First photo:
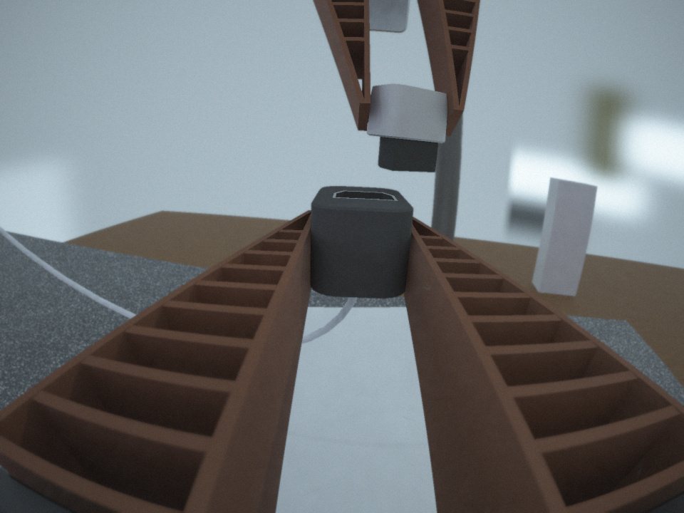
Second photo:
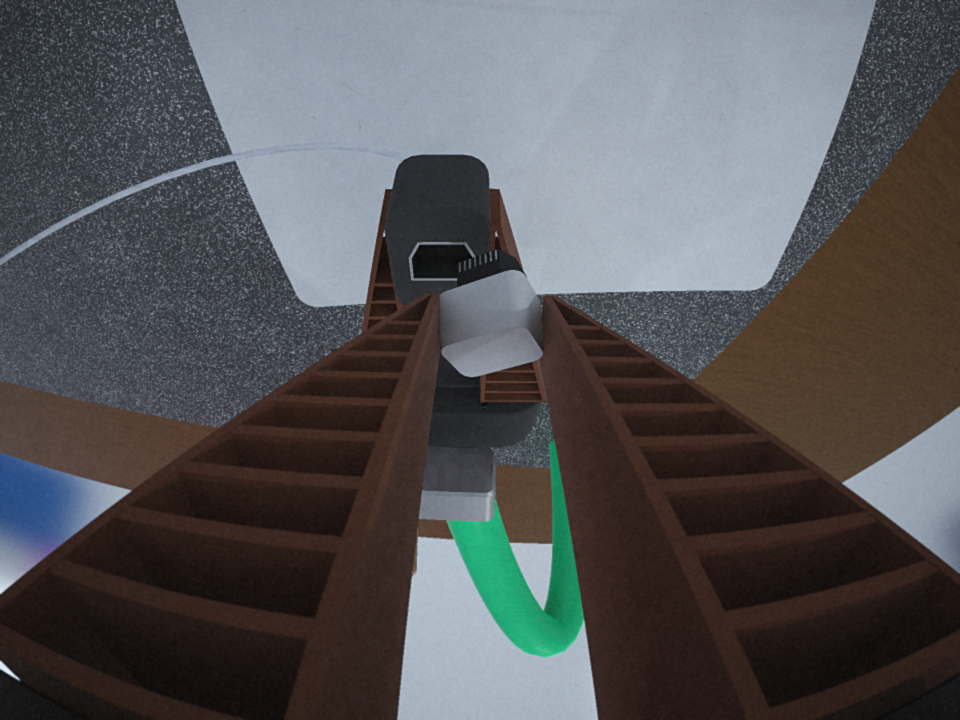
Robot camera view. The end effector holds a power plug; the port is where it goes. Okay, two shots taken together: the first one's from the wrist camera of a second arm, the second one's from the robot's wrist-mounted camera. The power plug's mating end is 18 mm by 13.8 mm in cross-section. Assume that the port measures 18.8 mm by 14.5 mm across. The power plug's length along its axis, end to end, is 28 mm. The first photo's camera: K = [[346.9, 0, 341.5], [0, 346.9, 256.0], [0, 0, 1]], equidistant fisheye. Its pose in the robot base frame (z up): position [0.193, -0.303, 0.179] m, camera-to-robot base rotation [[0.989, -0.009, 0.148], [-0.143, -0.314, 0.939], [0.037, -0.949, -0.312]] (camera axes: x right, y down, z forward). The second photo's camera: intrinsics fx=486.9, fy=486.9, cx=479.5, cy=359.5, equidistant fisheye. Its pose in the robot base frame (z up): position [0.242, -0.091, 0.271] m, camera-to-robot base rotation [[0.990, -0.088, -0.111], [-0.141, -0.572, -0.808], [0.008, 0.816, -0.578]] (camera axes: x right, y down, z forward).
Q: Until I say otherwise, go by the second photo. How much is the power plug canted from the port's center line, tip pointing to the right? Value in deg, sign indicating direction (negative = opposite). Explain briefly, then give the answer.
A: Tip at x=488, y=270
20 mm back along its center line: x=491, y=327
If it were straight, that would be at x=489, y=325
The difference has a component of 2.0 px to the right
At about 3.89 px/mm, that's 2.0 / 3.89 = 0.5 mm
Its tail end leans asin(0.5 / 20) = 1° that way, so its tip points to the left
Answer: -1

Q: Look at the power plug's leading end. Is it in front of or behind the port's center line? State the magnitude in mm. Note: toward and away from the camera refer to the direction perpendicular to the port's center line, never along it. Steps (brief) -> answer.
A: The second photo: tip at x=488, y=270, port at x=442, y=261
The first photo: tip at x=403, y=168, port at x=364, y=195
Let g be the gap along the axis, d the offset away from the second photo's camera, and s the offset to the right in the second photo
s ≈ 13.3 mm
In the second photo it looks 1.5 mm out along the axis: 0.7 g + 0.71 d - 0.05 s = 1.5
In the first photo it looks 10.1 mm out along the axis: 0.99 g - 0.15 d + 0.01 s = 10.1
Solving: g = 9.2 mm, d = -6.0 mm
Answer: in front, 6.0 mm

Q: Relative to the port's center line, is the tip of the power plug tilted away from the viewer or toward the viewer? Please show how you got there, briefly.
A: If it were straight, the power plug would be seen about 45° from end-on
It's seen about 47° from end-on
Its tail end leans 47 - 45 = 2° away from the viewer, so its tip points toward the viewer
Answer: toward

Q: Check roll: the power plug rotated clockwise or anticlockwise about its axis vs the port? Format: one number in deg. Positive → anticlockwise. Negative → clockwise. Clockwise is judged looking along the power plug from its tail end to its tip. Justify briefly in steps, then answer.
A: Across its tip, its midline runs from x=459, y=280 to x=517, y=260
Matched to the port, that would run from x=456, y=270 to x=519, y=270
So it's rolled about 27° anticlockwise
Answer: 27
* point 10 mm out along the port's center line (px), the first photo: x=365, y=165
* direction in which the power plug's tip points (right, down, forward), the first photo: [-0.06, 0.93, 0.36]
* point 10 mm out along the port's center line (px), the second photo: x=441, y=285
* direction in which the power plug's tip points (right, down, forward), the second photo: [-0.03, -0.85, 0.53]
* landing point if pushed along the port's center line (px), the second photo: x=487, y=248
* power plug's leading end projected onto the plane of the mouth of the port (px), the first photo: x=401, y=194
